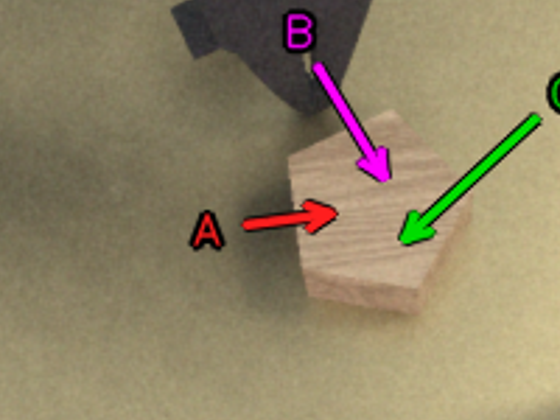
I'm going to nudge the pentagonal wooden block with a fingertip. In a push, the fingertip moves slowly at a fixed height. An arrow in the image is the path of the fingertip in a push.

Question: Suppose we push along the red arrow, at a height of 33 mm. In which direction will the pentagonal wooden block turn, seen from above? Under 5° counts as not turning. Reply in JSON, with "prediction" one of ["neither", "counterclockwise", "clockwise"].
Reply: {"prediction": "neither"}
